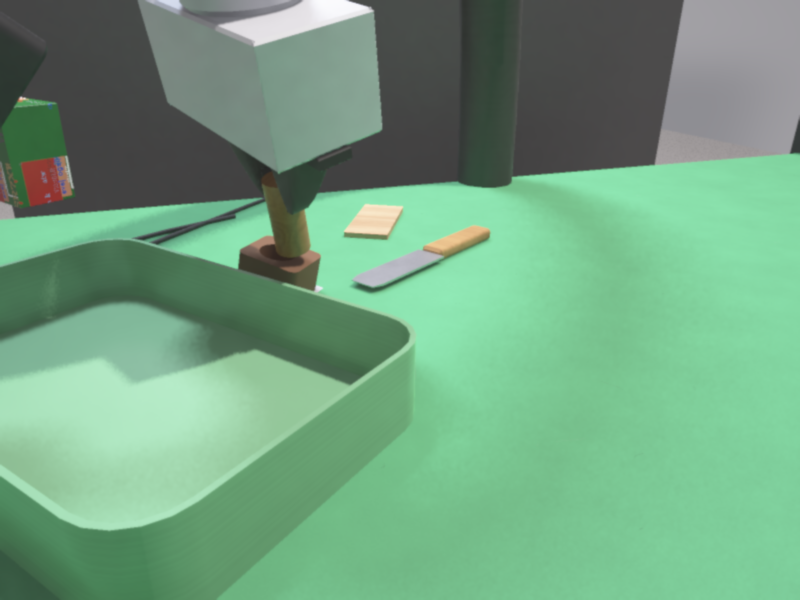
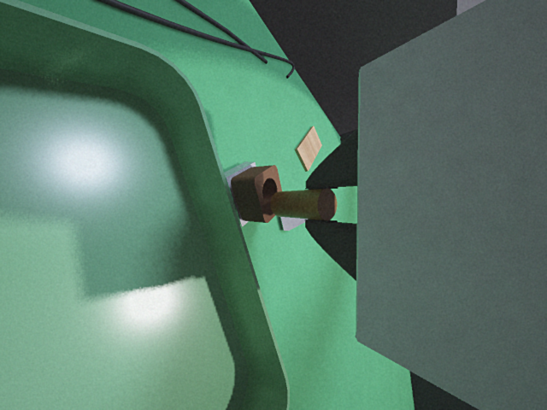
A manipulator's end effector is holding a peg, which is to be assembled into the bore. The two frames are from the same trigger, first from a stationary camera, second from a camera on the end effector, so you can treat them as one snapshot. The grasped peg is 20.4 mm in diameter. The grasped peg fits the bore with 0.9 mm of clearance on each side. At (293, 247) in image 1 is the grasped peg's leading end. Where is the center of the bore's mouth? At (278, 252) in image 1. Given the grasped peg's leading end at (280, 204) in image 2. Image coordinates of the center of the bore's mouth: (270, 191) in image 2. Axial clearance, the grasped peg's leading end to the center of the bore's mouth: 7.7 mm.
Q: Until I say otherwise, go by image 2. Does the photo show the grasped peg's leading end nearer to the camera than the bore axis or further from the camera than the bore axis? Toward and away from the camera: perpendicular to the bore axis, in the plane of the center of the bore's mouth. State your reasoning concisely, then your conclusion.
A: Image 2: tip at (280, 204), bore at (270, 191)
Image 1: tip at (293, 247), bore at (278, 252)
Let g be the gap along the axis, d the offset away from image 2's camera, and s the offset downward in image 2
s ≈ 9.9 mm
In image 2 it looks 8.0 mm out along the axis: 0.84 g + 0.54 d - 0.02 s = 8.0
In image 1 it looks 8.4 mm across the axis (right is positive): 0.8 d + 0.59 s = 8.4
Solving: g = 7.7 mm, d = 3.2 mm
Final answer: further
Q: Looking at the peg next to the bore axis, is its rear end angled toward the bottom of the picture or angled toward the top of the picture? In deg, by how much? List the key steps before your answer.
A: Tip at (280, 204)
30 mm back along its center line: (308, 204)
If it were straight, that would be at (316, 205)
The difference has a component of 1.2 px toward the top of the picture
At about 1.41 px/mm, that's 1.2 / 1.41 = 0.9 mm
Its rear end leans asin(0.9 / 30) = 2° that way, so its tip points toward the bottom of the picture
Final answer: up, 2 degrees
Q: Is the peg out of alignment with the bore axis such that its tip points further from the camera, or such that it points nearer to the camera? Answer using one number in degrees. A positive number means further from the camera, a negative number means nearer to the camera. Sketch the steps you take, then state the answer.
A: If it were straight, the peg would be seen about 60° from end-on
It's seen about 41° from end-on
Its rear end leans 60 - 41 = 19° nearer to the camera, so its tip points further from the camera
Final answer: 19
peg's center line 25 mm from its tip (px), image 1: (286, 210)
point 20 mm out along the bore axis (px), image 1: (282, 221)
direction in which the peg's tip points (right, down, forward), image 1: [0.05, 0.77, 0.64]
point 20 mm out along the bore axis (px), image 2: (292, 191)
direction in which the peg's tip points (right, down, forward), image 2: [-0.63, -0.01, 0.78]
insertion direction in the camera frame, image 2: [-0.85, -0.03, 0.53]
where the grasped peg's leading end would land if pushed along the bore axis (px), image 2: (272, 203)
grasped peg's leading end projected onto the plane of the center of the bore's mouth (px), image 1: (291, 258)
